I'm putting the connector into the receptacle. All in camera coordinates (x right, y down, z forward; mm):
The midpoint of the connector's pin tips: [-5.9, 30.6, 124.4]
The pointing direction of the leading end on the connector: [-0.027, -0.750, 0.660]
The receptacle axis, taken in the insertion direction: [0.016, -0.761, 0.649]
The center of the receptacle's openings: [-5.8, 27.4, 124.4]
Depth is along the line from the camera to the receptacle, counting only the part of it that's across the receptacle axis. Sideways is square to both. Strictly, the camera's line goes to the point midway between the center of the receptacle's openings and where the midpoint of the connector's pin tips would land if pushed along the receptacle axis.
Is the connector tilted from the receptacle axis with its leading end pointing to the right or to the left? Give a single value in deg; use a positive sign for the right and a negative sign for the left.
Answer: -2
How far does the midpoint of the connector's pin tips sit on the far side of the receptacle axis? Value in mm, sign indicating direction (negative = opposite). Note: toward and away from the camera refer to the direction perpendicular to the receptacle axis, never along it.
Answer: 2.1
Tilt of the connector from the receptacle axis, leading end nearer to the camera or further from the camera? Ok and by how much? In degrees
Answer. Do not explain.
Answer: 1° further
